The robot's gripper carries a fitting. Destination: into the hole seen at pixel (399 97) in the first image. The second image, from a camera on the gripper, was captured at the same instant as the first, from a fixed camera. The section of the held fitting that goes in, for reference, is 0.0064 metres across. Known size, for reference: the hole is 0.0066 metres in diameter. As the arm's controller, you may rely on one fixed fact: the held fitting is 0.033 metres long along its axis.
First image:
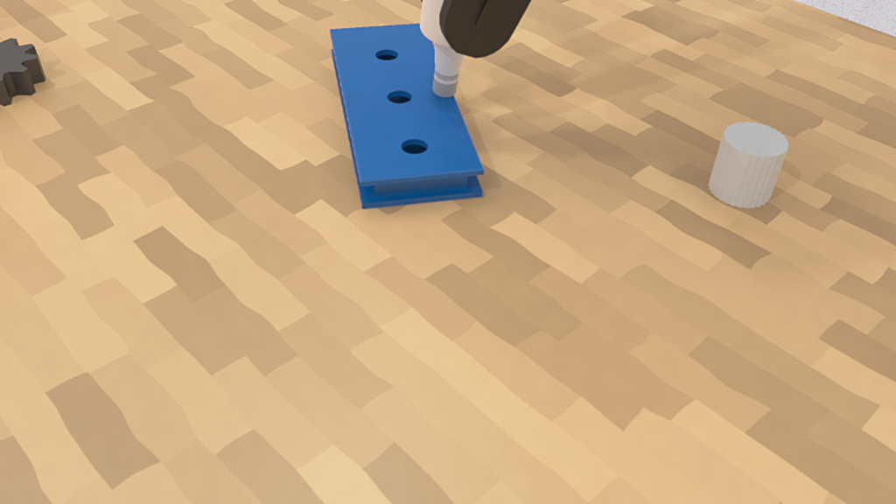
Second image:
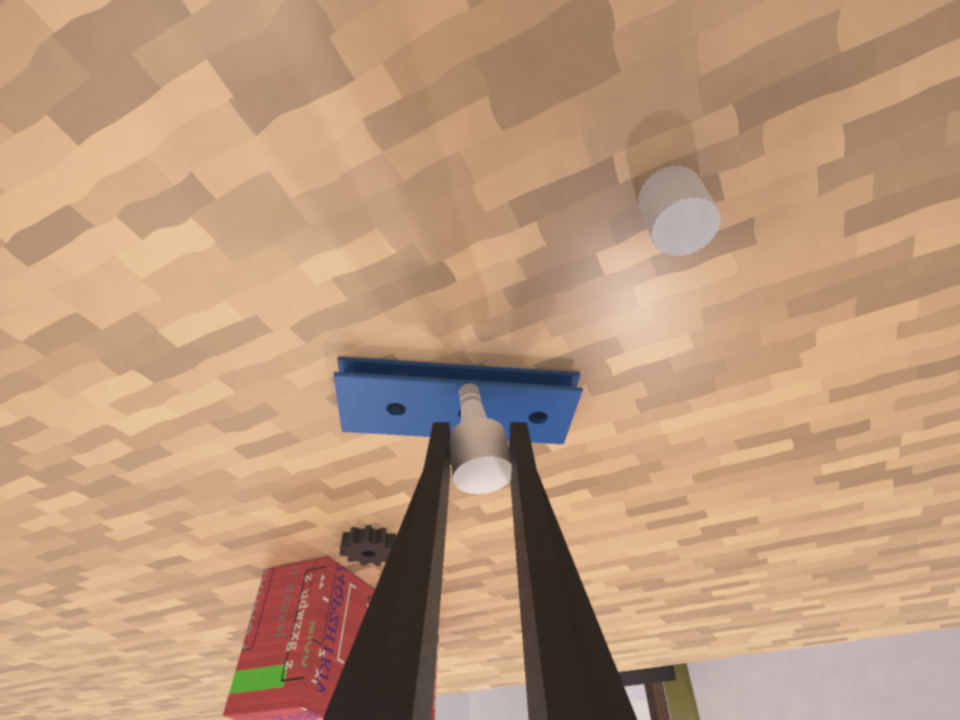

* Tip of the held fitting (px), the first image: (444, 90)
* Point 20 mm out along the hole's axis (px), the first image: (398, 26)
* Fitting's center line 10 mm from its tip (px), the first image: (448, 58)
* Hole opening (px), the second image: (467, 413)
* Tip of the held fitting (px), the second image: (468, 390)
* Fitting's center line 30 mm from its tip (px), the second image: (482, 467)
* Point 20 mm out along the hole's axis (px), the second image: (466, 464)
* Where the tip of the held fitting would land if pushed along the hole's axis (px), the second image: (468, 389)
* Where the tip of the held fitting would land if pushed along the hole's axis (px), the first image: (444, 92)
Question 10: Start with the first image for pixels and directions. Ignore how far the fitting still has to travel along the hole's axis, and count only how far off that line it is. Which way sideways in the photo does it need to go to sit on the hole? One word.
left
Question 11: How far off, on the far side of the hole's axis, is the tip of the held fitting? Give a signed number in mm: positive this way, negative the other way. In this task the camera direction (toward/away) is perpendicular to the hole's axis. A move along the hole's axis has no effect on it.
3
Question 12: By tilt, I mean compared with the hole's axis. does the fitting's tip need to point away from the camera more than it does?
no
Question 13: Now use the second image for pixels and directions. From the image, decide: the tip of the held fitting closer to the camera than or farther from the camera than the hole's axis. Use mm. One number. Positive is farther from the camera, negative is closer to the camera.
-12
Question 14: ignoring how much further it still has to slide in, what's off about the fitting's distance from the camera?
it's too close
